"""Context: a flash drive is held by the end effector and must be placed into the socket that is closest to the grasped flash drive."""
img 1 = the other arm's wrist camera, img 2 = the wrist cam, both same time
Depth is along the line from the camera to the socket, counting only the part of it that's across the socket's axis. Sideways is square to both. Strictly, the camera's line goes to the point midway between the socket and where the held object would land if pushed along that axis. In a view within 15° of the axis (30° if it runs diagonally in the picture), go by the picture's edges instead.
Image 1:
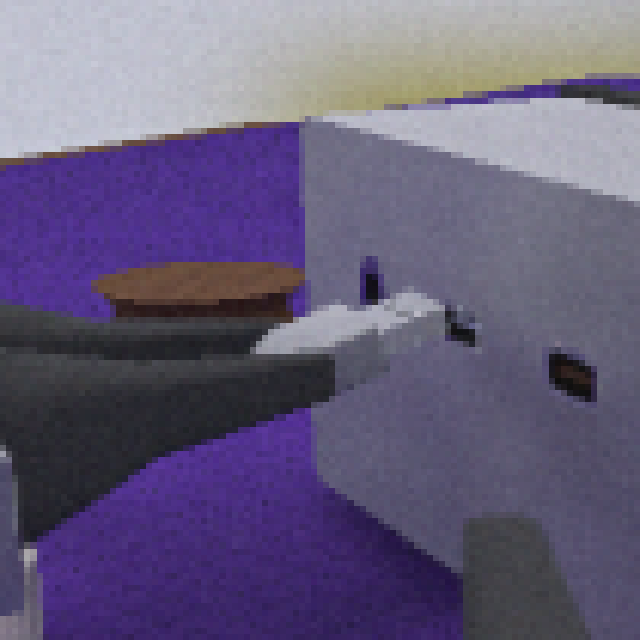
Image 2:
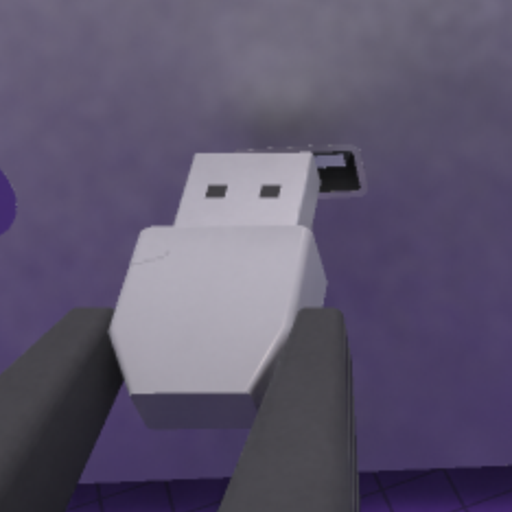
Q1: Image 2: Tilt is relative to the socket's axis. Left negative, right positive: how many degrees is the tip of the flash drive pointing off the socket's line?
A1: -9°

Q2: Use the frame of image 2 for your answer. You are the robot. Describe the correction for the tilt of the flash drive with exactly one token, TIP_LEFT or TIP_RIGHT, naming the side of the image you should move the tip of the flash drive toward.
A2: TIP_RIGHT

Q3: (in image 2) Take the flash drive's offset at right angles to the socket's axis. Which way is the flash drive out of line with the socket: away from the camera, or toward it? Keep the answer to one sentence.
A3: It is out of line toward the camera.

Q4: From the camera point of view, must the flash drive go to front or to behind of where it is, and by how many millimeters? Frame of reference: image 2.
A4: To behind, 1 mm

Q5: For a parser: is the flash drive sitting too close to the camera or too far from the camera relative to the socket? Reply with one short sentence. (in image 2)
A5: It is too close to the camera.

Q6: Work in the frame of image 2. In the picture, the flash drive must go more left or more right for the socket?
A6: More right

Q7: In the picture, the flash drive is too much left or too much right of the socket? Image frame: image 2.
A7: Too much left

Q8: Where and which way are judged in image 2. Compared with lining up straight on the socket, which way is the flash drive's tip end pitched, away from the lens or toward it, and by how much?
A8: Toward the lens, 13°

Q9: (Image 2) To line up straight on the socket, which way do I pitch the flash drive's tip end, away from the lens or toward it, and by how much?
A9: Away from the lens, 13°

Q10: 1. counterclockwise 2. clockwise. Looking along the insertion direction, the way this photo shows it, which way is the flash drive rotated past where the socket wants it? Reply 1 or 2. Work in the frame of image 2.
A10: 2

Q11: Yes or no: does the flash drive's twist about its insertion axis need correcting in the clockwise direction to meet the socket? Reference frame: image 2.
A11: No
